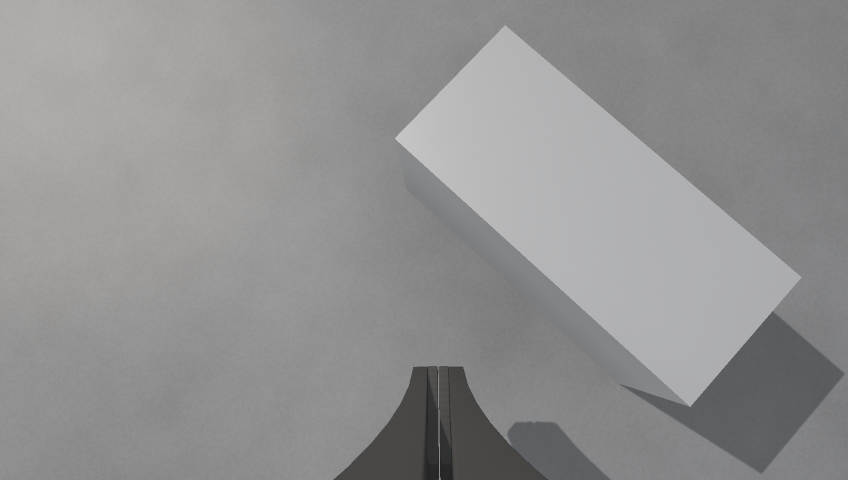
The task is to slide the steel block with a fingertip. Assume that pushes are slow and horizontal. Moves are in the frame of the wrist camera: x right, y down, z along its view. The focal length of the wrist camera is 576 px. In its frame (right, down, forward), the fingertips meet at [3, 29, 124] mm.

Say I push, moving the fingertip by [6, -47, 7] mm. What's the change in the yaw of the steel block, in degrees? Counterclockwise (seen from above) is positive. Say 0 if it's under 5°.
-18

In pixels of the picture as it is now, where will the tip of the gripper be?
[462, 161]

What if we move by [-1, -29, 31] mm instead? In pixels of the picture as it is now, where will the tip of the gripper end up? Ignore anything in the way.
[433, 240]

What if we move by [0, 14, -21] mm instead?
[441, 478]

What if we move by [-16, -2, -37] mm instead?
[339, 417]
